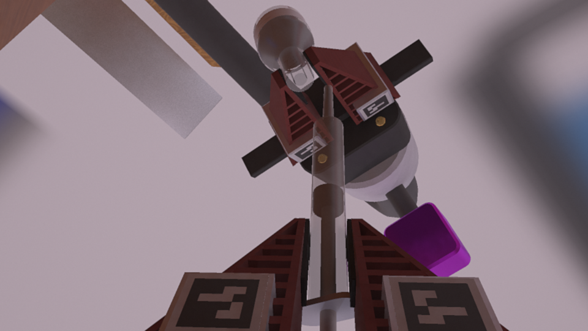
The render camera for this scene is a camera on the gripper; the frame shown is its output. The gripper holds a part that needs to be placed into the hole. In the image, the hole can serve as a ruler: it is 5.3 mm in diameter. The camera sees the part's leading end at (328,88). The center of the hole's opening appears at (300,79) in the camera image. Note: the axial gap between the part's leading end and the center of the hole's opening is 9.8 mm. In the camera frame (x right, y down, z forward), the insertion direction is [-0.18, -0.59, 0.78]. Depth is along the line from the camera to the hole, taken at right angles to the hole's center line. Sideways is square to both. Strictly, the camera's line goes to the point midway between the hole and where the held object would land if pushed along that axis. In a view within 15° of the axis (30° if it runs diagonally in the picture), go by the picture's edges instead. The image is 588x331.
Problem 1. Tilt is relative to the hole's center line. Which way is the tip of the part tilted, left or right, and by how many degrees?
Right, 16 degrees
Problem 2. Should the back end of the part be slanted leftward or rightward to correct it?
It should be slanted rightward.
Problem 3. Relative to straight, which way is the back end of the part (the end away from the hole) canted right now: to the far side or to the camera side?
Far side
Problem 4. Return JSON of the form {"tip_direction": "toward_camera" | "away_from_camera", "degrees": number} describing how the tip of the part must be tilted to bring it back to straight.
{"tip_direction": "away_from_camera", "degrees": 5}
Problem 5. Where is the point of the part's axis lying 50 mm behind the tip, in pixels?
(328,195)
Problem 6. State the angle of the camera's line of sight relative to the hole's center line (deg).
29°
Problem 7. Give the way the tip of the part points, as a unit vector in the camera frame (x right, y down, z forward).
[0.05, -0.74, 0.67]
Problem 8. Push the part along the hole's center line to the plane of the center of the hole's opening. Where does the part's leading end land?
(322,76)
